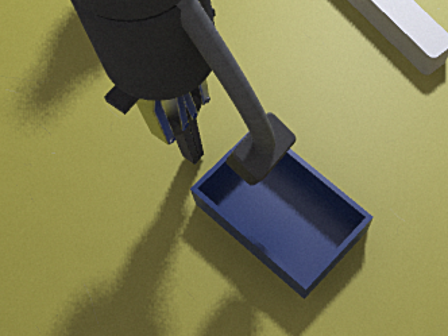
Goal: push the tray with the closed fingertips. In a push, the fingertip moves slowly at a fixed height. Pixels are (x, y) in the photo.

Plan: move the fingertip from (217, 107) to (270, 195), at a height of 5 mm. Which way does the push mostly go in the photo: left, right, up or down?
down

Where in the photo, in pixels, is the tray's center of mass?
(281, 212)

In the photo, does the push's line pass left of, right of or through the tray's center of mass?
Through it

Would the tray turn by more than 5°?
No.
